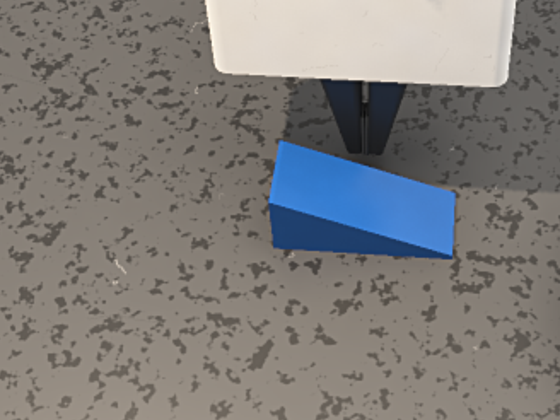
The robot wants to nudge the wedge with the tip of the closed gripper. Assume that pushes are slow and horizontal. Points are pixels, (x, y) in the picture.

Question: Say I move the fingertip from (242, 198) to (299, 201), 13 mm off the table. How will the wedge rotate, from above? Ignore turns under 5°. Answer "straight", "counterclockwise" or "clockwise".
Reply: straight
